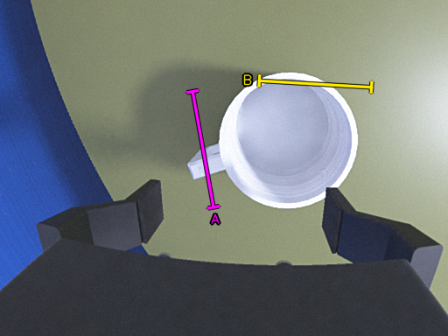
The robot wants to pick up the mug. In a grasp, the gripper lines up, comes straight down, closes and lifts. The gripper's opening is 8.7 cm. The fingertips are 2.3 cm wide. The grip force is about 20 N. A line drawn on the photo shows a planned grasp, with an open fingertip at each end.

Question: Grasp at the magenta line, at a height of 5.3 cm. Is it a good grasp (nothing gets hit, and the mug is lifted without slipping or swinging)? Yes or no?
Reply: Yes
